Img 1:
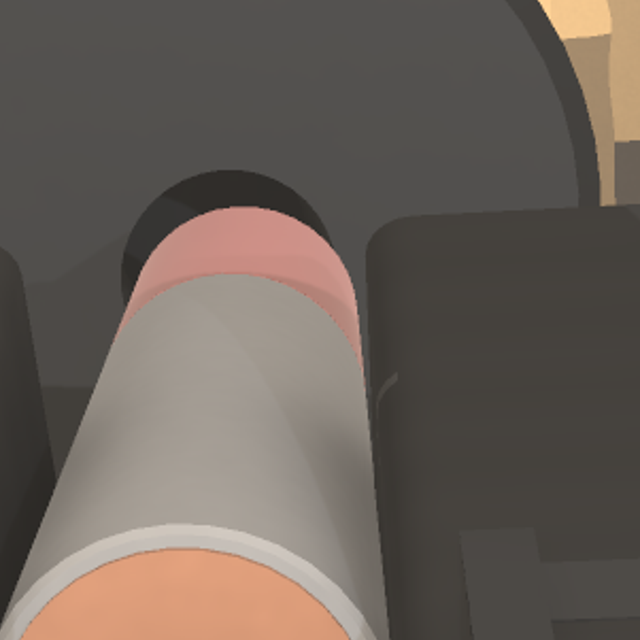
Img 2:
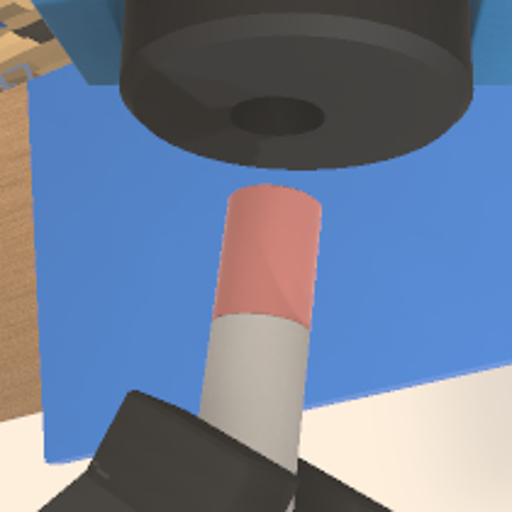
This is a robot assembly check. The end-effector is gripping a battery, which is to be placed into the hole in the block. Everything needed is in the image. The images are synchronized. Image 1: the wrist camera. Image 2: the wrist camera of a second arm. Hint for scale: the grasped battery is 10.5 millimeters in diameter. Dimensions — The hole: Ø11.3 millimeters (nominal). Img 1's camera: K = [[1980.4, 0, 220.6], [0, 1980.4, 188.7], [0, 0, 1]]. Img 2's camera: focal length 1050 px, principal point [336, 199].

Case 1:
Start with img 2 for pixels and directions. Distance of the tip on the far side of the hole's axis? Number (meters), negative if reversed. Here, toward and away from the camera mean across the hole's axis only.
0.000
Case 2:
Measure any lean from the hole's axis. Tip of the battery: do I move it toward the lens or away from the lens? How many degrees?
Toward the lens, 5°
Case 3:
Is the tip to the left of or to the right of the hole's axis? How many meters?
0.000 m
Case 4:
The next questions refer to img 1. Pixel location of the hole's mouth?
[229, 277]
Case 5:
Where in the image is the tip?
[244, 315]
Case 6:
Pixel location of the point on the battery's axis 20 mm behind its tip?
[226, 443]
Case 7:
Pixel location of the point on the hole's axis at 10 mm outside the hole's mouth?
[244, 315]
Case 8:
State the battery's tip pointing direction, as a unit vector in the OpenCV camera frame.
[0.04, -0.17, 0.98]
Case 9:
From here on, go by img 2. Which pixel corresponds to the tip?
[275, 202]
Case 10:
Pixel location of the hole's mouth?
[276, 117]
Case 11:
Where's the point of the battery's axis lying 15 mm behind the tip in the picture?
[260, 331]
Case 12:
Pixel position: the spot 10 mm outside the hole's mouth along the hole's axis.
[275, 199]
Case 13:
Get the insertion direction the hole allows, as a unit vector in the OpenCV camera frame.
[0.00, -0.94, 0.33]
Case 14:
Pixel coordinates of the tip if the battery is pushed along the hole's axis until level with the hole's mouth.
[277, 116]
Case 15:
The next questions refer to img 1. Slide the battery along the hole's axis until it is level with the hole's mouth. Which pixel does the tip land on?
[228, 276]
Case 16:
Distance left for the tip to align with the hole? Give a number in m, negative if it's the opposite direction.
0.000
